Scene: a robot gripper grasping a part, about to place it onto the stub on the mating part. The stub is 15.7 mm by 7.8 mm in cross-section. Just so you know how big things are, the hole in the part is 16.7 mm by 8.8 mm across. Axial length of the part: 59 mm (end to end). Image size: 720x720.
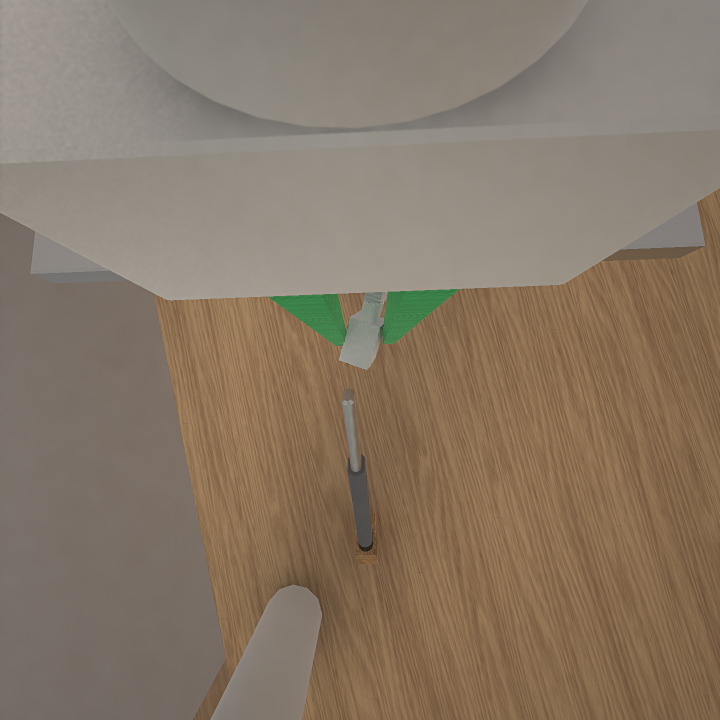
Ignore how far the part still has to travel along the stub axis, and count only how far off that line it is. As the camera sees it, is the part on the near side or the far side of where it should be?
the far side
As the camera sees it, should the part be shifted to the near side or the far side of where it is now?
the near side
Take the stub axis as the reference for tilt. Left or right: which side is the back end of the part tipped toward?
Right
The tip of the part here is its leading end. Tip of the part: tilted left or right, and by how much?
Left by 20.3°
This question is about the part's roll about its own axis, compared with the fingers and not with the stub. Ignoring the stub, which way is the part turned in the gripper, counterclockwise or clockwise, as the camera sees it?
It's turned clockwise in the gripper.
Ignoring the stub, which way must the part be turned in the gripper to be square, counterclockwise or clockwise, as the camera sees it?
It must be turned counterclockwise in the gripper.
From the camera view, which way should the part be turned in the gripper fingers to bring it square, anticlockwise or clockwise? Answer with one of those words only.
anticlockwise
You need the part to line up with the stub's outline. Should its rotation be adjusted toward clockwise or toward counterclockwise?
It should be adjusted toward counterclockwise.
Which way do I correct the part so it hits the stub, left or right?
left
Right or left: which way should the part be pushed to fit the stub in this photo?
It should be pushed to the left.
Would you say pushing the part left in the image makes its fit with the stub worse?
No
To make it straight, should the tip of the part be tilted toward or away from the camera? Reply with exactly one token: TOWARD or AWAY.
AWAY
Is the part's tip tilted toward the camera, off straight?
Yes.
